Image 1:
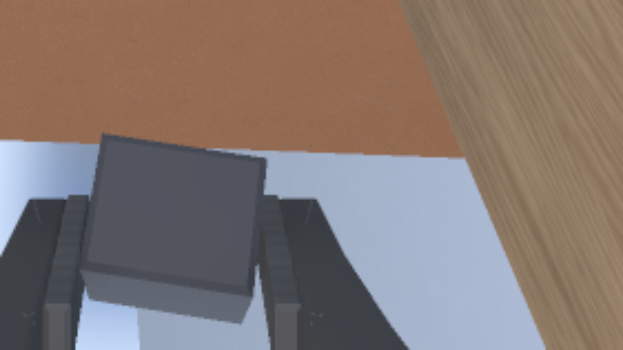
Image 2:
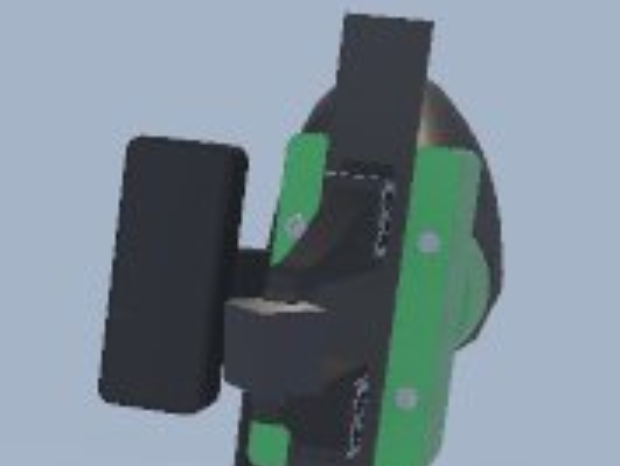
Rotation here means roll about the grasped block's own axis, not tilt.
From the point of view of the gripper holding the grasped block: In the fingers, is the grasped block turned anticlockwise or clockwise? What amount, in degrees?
8° clockwise
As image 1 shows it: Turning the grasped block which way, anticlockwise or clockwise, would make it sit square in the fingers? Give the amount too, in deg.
8° anticlockwise
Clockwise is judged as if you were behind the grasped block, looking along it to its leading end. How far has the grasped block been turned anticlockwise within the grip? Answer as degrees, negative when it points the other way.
-8
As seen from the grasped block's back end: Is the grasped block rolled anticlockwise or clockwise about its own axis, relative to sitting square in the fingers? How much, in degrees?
8° clockwise
